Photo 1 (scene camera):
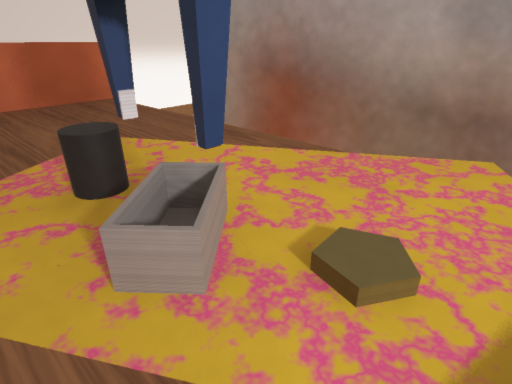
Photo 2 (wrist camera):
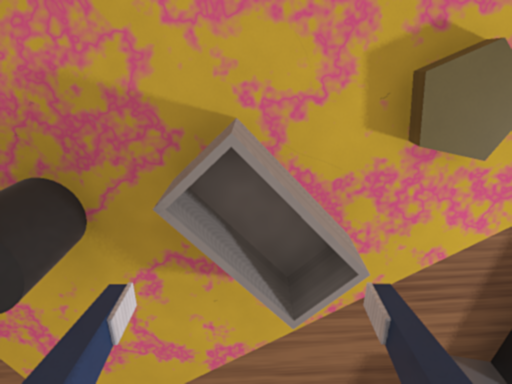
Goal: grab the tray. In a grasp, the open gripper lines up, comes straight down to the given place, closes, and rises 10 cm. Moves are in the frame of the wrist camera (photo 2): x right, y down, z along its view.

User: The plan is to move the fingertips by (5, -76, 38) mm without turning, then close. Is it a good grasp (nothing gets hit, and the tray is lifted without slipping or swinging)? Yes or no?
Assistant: No

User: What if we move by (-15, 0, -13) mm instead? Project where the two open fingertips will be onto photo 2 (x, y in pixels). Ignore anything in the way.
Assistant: (74, 306) and (332, 305)

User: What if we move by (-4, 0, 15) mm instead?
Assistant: (139, 282) and (343, 281)

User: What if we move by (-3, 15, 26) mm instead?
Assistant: (149, 309) and (338, 308)

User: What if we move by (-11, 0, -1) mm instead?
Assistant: (104, 294) and (336, 294)

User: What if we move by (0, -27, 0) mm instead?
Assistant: (135, 219) and (364, 219)

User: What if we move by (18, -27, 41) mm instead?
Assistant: (202, 214) and (374, 214)
